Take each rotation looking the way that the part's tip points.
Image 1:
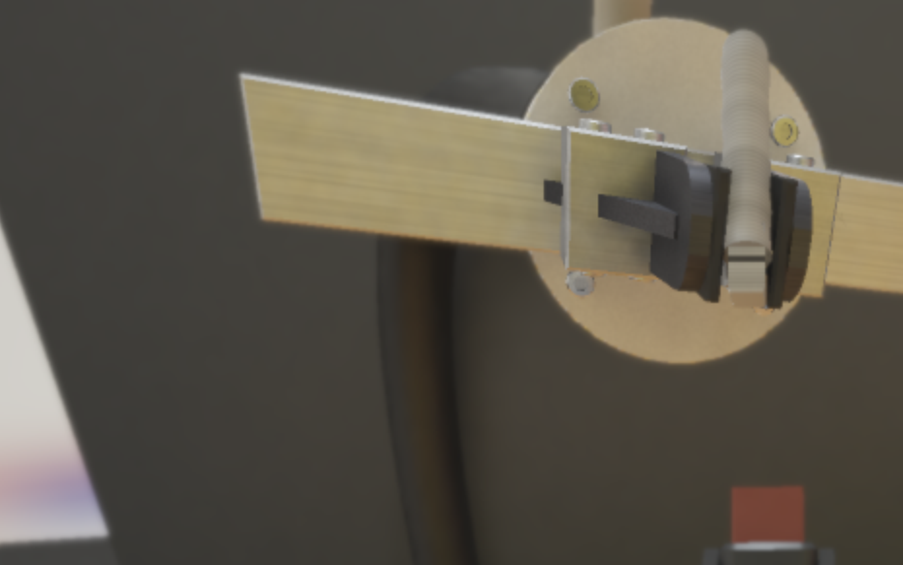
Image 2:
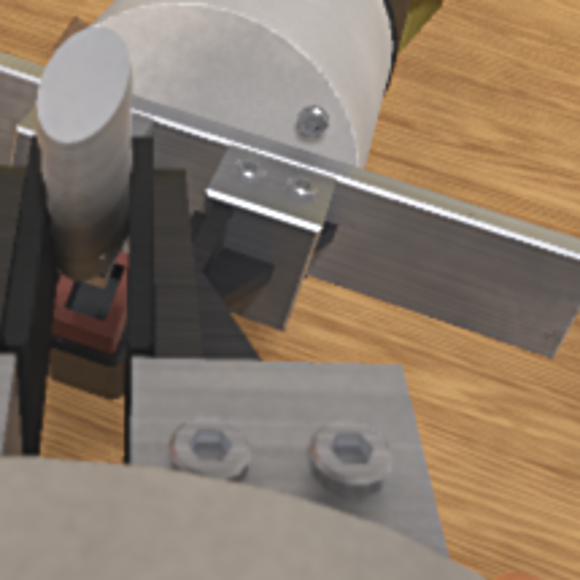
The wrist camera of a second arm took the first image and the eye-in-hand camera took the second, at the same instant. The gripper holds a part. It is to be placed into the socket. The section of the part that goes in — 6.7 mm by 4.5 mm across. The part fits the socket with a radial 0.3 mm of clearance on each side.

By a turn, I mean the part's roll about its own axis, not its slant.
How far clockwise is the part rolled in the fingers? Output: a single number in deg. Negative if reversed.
18.2
